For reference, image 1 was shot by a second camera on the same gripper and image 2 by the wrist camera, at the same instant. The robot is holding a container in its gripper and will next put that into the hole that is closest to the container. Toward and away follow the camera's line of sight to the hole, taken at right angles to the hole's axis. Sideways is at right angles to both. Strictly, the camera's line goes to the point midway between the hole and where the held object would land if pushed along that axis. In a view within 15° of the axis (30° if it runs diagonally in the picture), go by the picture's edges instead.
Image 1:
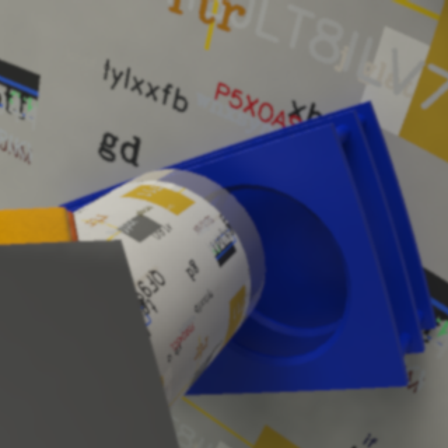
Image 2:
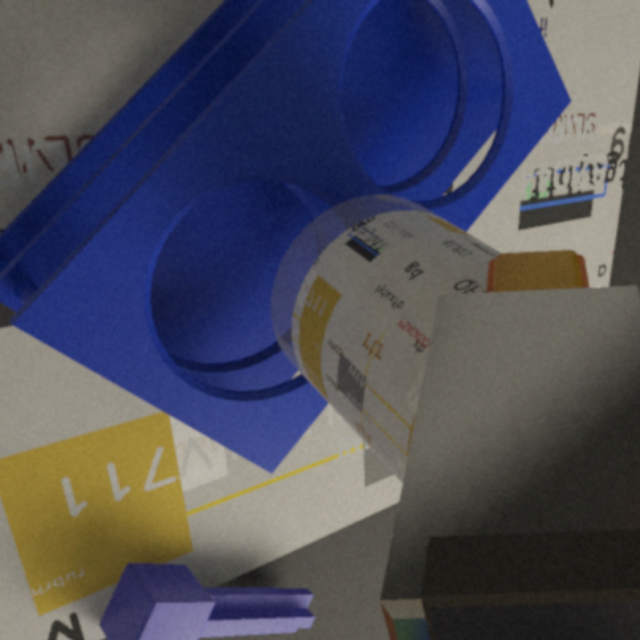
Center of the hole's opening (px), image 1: (259, 279)
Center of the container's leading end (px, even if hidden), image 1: (183, 254)
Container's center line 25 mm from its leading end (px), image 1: (147, 284)
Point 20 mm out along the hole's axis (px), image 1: (230, 305)
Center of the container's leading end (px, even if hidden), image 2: (367, 292)
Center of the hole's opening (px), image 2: (268, 293)
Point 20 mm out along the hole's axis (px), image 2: (307, 317)
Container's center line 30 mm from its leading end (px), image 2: (423, 337)
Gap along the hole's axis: 11.1 mm
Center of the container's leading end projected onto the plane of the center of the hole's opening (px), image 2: (345, 281)
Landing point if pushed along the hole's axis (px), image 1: (200, 242)

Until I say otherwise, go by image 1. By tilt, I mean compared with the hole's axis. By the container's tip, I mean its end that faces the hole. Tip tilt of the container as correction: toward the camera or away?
As correction, the tip should be tilted 6° toward the camera.

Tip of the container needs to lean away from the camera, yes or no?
No

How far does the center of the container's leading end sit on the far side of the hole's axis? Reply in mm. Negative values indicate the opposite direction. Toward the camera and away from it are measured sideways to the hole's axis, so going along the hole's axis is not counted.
10.0

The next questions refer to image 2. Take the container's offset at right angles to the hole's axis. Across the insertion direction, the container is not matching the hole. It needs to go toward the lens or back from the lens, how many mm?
Toward the lens, 19.4 mm.

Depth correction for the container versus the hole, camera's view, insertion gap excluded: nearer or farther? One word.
nearer
